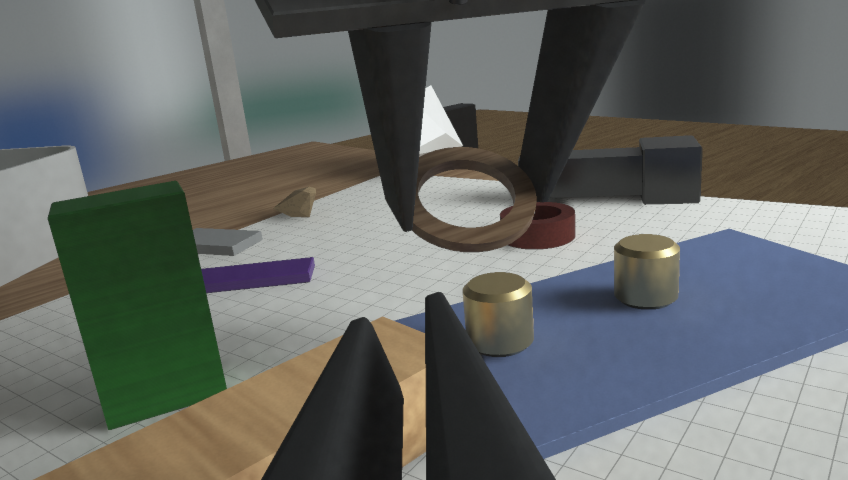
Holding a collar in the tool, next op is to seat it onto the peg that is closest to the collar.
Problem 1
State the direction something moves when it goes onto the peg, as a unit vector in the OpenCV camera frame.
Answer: [0.09, 0.94, 0.32]
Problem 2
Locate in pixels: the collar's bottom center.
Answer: [465, 201]
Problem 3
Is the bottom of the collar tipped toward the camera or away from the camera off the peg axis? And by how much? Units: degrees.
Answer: 29 degrees away
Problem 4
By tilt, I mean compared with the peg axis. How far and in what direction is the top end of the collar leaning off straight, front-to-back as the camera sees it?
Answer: 29° toward the camera
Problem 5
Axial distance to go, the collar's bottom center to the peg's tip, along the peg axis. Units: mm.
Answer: 25.6 mm
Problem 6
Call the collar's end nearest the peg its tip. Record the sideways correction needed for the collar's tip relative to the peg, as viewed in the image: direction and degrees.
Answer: Right, 9°
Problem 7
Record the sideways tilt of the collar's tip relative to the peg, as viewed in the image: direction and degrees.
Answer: Left, 9°
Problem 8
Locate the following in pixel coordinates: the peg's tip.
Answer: [496, 282]
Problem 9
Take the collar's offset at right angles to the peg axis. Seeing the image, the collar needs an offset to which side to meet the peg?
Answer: The right
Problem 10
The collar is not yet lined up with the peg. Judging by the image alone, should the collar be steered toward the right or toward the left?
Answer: Toward the right
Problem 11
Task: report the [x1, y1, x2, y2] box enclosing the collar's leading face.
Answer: [396, 156, 533, 253]
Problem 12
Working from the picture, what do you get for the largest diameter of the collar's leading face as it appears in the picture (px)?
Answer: 138
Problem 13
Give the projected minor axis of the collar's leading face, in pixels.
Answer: 95
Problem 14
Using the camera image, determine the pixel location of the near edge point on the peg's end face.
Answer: [497, 294]
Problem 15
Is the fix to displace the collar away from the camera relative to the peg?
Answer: No
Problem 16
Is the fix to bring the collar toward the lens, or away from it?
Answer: Toward the lens, 10.0 mm.
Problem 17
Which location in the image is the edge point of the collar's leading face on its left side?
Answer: [396, 198]
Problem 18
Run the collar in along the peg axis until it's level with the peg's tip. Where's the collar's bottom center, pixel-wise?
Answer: [471, 273]
